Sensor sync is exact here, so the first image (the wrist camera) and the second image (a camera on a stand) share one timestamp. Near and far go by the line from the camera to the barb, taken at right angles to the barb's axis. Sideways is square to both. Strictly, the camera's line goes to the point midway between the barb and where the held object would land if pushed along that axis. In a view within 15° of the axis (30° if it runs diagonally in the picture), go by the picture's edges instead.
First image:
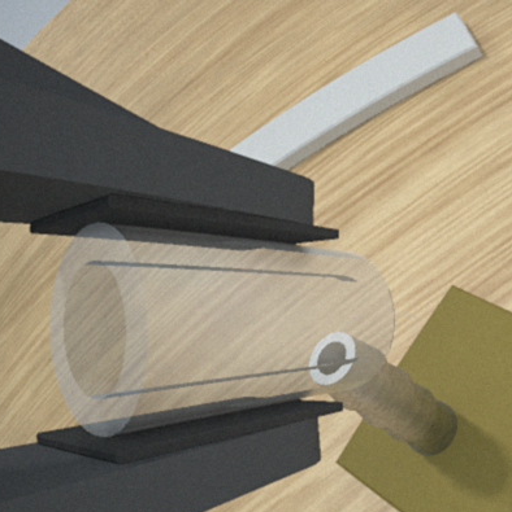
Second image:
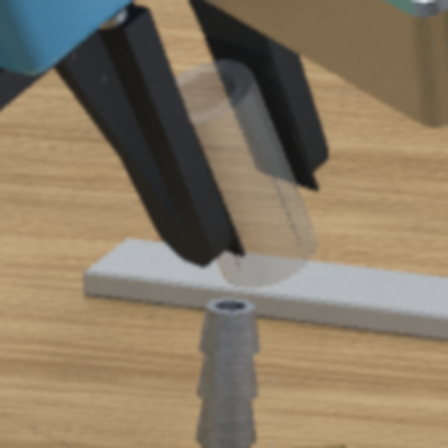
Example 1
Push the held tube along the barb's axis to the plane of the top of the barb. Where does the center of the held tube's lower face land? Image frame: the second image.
[267, 319]
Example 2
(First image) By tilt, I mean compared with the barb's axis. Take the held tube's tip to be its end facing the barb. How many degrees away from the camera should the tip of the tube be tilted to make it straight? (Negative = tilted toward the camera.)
-15°
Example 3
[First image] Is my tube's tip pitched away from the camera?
Yes.
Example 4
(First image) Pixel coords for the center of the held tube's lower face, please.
[338, 320]
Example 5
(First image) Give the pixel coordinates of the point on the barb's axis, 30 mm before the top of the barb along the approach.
[171, 234]
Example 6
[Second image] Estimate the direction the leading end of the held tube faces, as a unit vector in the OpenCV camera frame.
[0.27, 0.83, 0.49]
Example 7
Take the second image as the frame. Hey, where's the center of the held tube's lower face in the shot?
[269, 255]
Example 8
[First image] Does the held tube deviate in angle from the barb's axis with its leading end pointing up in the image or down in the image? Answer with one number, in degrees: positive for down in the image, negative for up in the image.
-24
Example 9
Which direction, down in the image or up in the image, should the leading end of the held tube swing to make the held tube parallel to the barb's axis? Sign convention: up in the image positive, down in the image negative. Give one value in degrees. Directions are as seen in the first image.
-24
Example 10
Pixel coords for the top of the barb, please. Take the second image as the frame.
[230, 305]
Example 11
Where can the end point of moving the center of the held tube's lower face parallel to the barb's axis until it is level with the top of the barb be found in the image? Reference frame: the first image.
[384, 357]
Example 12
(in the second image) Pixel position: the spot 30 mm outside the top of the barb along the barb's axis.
[237, 120]
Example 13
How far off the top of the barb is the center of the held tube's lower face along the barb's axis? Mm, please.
10.3 mm
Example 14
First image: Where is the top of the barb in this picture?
[331, 357]
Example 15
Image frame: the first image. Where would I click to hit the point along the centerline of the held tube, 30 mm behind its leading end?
[114, 329]
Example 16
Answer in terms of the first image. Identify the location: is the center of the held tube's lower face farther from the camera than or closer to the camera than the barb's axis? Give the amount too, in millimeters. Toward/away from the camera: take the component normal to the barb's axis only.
closer, 7.5 mm
